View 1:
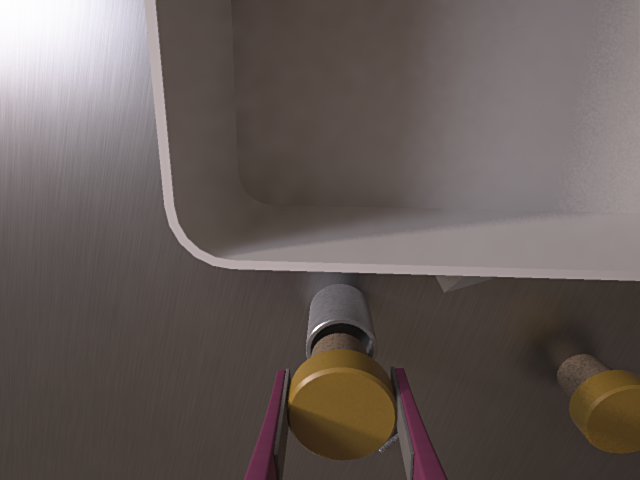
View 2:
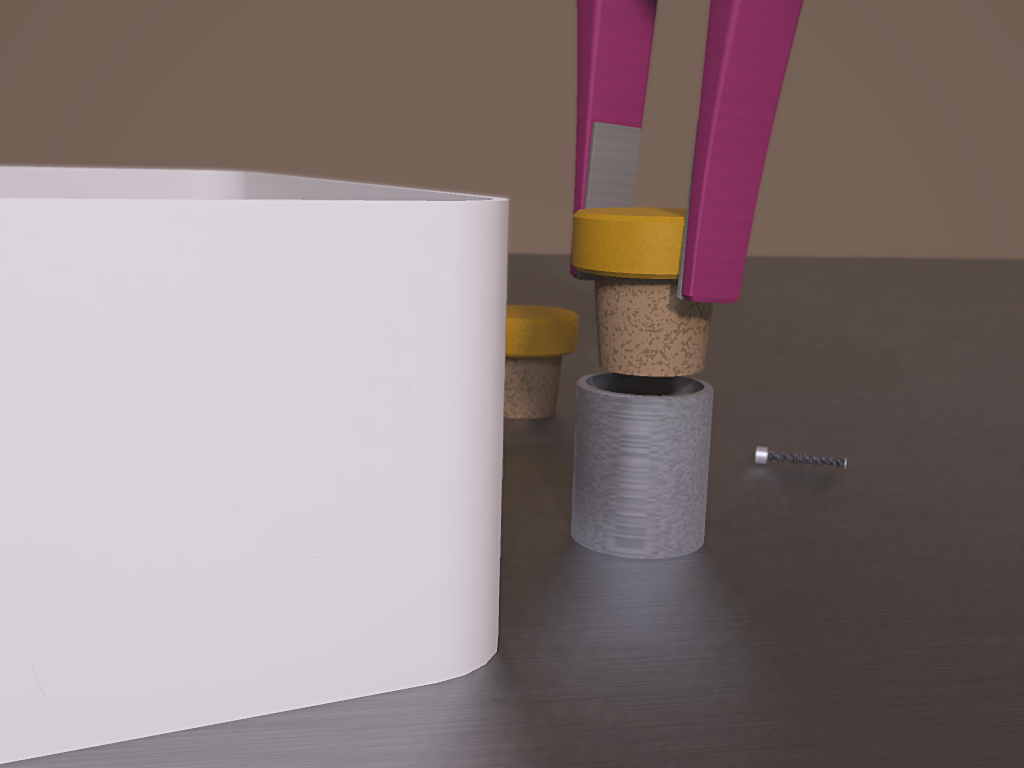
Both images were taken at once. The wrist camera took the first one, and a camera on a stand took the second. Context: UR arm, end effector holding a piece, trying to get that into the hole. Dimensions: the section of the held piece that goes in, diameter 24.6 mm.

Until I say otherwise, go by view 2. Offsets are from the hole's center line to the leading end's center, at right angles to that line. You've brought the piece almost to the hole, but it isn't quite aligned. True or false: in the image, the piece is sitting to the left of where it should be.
False
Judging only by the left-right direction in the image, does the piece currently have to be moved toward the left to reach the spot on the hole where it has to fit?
Yes
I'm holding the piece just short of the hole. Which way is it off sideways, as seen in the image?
Right.
